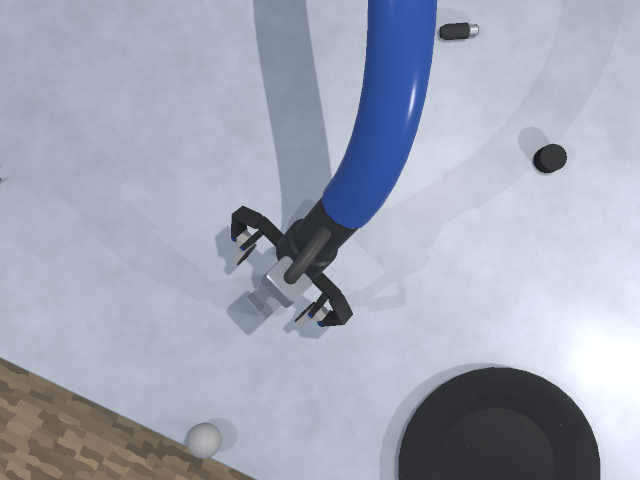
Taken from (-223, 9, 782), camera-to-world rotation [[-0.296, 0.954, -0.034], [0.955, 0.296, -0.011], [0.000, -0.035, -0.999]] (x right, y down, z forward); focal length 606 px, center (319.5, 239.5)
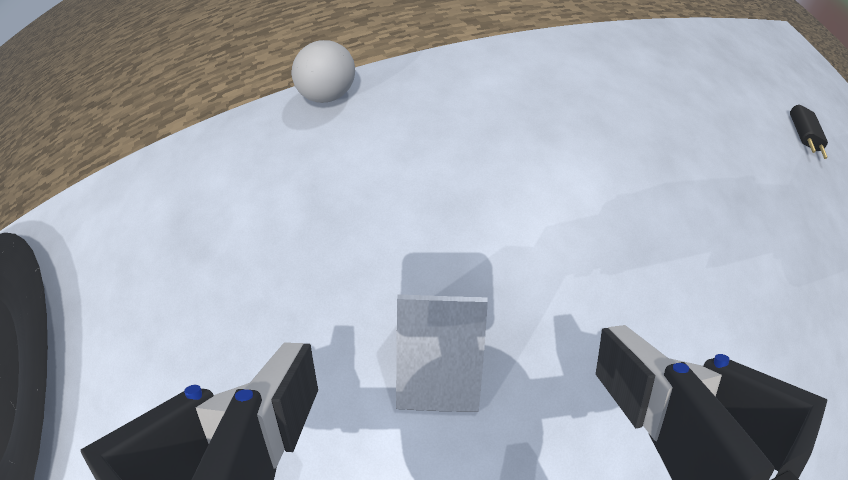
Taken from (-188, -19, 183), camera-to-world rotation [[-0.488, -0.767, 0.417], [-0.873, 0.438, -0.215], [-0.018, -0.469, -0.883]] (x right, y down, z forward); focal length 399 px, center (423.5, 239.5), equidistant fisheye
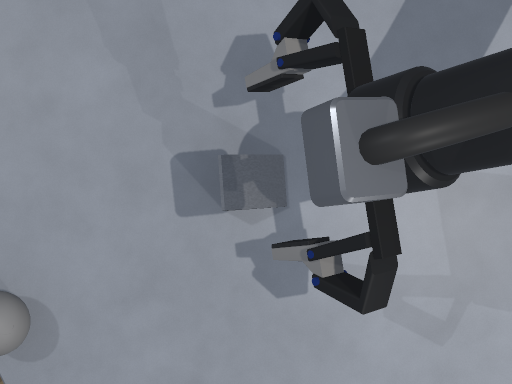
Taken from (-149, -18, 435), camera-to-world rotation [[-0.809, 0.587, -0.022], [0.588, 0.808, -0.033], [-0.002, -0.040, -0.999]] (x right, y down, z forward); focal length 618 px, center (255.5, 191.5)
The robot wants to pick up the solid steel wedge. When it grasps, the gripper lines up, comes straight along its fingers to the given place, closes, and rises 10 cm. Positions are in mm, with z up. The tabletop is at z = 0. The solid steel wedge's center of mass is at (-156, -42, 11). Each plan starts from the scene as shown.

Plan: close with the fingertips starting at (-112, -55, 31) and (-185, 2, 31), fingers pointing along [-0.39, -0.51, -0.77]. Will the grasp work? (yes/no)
no

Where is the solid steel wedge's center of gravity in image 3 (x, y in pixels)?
(244, 182)

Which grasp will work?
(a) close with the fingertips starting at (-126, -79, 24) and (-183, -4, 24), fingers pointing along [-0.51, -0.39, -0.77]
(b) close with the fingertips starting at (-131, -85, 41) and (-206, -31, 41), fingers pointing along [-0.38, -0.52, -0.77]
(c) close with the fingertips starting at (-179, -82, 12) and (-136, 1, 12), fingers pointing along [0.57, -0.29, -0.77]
(c)

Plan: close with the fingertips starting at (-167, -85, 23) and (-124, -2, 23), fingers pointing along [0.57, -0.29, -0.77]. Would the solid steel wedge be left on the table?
No.

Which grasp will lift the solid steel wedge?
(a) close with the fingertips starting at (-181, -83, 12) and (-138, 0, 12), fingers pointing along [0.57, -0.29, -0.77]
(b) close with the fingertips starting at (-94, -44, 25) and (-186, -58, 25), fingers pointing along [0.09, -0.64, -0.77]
(a)
